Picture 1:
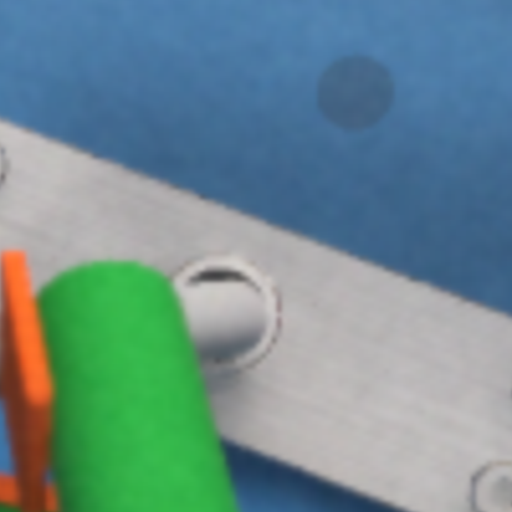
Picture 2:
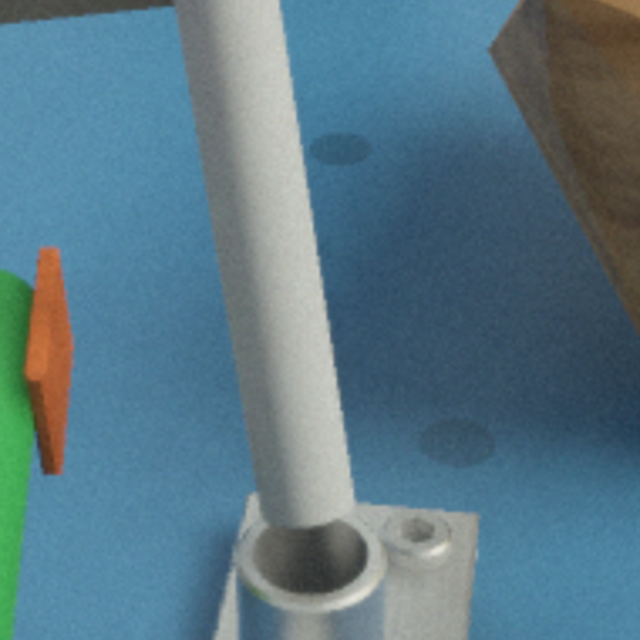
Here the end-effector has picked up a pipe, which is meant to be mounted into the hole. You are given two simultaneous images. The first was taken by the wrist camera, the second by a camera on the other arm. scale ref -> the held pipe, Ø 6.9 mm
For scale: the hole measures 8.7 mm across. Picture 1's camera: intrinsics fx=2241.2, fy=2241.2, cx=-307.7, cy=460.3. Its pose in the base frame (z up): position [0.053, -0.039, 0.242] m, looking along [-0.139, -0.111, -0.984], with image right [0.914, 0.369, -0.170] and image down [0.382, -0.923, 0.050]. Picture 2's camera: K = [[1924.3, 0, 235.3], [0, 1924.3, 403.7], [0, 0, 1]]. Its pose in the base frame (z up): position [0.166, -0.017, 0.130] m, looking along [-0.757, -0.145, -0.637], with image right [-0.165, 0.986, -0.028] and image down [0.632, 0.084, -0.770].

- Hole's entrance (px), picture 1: [218, 315]
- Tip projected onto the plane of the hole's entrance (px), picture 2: [308, 560]
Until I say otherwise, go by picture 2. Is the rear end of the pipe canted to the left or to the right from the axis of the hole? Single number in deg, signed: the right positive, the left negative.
-8.2
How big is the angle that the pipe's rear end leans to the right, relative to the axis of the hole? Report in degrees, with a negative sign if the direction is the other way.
-8.2
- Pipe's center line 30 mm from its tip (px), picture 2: [242, 100]
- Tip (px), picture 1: [230, 318]
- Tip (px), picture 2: [307, 508]
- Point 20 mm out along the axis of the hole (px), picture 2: [309, 341]
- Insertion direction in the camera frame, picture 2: [0.03, 0.77, 0.64]
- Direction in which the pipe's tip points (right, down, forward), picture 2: [0.16, 0.93, 0.32]
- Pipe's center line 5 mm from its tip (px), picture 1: [212, 321]
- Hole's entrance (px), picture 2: [310, 553]
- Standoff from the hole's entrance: 5 mm
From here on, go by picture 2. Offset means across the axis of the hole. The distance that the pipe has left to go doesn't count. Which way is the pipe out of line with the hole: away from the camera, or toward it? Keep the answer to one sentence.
It is out of line toward the camera.
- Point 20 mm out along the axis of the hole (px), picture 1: [233, 311]
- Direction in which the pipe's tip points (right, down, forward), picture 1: [0.52, -0.10, 0.85]
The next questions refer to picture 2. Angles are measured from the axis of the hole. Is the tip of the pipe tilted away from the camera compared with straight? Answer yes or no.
no
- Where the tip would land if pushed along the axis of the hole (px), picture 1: [226, 319]
